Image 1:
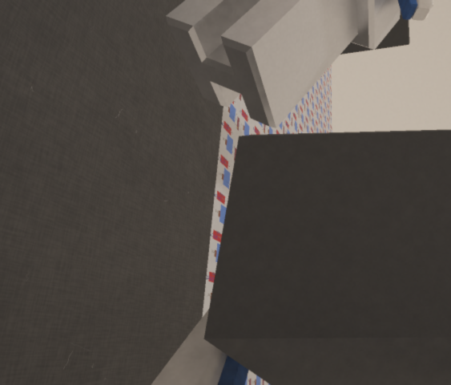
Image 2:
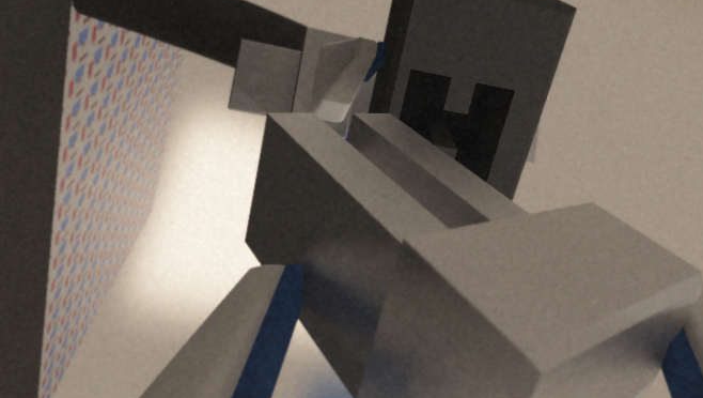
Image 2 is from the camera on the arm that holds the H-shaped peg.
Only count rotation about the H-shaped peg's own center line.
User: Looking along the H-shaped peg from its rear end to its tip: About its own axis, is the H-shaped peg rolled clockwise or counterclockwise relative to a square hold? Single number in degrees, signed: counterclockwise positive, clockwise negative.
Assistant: -22.3
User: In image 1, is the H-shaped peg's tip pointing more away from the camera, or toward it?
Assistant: Toward
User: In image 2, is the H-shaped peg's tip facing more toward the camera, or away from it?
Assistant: Away
